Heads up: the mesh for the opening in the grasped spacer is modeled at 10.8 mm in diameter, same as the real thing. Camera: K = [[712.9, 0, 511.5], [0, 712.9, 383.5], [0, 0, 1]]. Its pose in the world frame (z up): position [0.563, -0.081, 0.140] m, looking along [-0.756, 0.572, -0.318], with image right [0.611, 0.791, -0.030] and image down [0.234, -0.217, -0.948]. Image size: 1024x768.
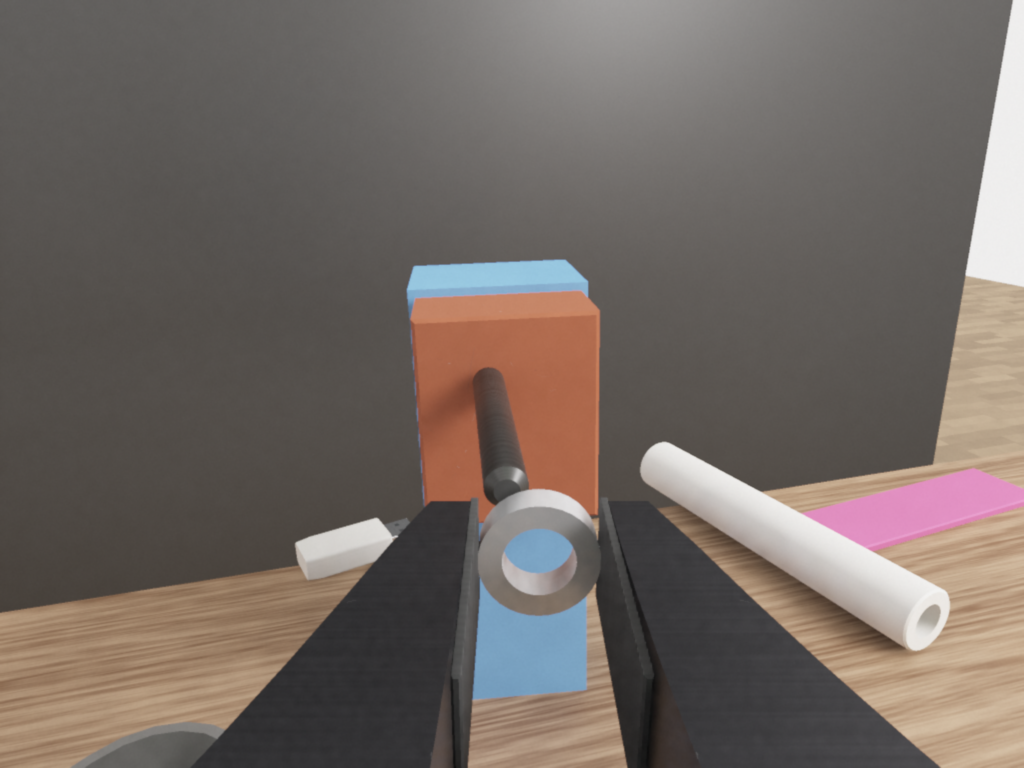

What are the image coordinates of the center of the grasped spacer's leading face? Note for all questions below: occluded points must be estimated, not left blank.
(537, 542)
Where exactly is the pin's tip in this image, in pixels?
(507, 491)
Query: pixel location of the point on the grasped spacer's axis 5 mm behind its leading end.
(539, 559)
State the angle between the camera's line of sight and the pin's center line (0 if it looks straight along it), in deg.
27°
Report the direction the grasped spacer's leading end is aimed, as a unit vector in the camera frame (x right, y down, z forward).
[0.00, -0.29, 0.96]
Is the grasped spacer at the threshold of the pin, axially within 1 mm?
Yes
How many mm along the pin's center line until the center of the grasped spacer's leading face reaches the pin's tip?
0.9 mm
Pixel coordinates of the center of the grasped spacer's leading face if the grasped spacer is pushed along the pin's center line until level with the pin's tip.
(537, 538)
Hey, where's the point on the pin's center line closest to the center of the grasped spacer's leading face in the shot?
(507, 494)
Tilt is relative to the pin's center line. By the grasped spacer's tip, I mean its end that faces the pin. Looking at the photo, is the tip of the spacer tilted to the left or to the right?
To the right.
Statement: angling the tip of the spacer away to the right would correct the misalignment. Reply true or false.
false
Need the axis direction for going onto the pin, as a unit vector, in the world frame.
[-0.84, 0.54, 0.00]
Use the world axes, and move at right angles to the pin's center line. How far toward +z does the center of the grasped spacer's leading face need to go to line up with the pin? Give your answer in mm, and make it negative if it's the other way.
8.4
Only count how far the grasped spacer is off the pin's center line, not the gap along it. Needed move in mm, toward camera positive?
8.9 mm
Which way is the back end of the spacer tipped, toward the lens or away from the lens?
Toward the lens
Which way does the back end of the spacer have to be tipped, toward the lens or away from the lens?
Away from the lens
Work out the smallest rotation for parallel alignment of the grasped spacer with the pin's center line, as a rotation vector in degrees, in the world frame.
[1, 2, 5]
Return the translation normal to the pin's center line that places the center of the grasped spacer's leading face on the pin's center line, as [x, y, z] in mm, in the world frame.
[-2.4, -3.7, 8.4]
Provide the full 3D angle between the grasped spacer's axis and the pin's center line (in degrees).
5°
